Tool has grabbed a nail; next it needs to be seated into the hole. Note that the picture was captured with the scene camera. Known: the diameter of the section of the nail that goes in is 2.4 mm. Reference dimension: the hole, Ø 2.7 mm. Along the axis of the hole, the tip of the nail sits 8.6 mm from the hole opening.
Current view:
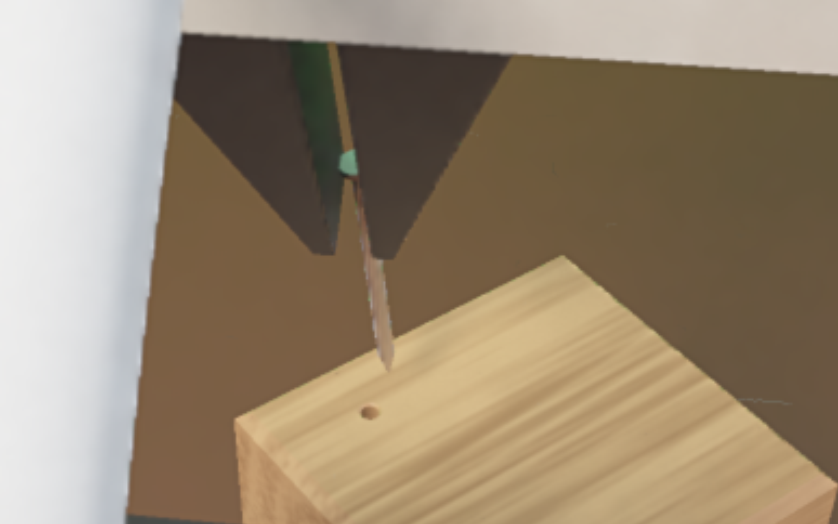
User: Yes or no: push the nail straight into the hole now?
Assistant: No. Tilt the nail's back end 6° right, pivoting on its tip. Shift the nail 2.7 mm left and 0.5 mm to the far side. Then slide it straight in.
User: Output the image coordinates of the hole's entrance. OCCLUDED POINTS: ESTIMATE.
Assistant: (370, 411)
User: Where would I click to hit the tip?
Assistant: (388, 371)
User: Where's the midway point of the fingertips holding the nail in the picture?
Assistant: (358, 212)
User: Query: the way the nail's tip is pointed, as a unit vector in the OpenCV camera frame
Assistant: [0.11, 0.70, 0.70]
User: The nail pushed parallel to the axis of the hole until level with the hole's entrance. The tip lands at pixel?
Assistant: (388, 413)
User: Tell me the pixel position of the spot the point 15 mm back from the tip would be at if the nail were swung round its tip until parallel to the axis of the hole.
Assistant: (389, 291)
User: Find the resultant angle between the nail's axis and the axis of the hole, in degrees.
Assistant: 6
